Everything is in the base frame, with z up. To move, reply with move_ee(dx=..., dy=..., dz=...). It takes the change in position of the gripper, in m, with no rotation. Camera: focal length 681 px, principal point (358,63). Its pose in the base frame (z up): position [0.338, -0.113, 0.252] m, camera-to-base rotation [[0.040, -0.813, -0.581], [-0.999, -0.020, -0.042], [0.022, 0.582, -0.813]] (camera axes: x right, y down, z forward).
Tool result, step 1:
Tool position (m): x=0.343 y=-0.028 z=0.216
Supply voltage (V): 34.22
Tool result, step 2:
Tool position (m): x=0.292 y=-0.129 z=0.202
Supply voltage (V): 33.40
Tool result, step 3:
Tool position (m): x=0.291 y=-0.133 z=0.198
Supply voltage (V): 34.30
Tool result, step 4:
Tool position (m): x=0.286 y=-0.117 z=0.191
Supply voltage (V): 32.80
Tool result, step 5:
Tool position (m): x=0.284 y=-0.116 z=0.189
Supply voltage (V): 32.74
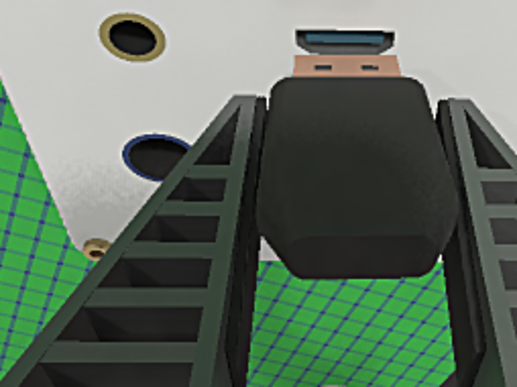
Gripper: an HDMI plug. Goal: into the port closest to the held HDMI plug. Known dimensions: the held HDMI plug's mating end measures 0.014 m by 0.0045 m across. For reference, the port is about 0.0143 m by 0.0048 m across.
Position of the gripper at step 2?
x=0.292 y=-0.129 z=0.202
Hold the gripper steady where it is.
move_ee(dx=0.000, dy=0.000, dz=0.000)
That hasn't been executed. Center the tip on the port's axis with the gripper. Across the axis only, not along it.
move_ee(dx=0.000, dy=0.000, dz=0.000)
